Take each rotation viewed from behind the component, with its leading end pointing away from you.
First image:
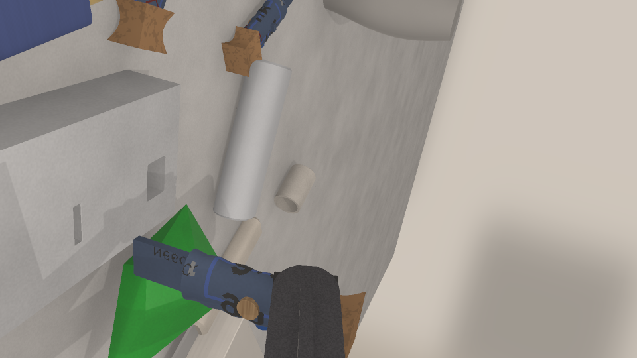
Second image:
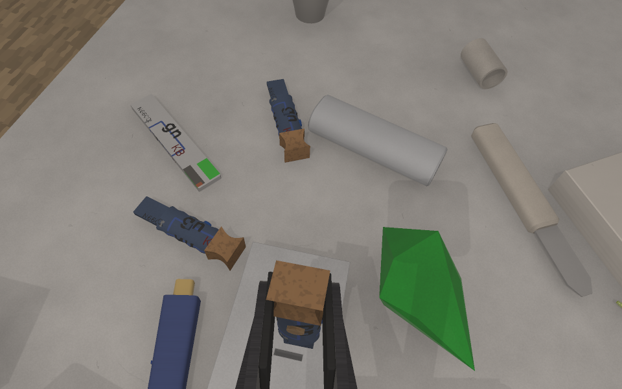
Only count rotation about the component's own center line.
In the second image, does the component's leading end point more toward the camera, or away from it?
Away
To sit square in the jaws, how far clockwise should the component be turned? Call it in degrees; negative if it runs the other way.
-10
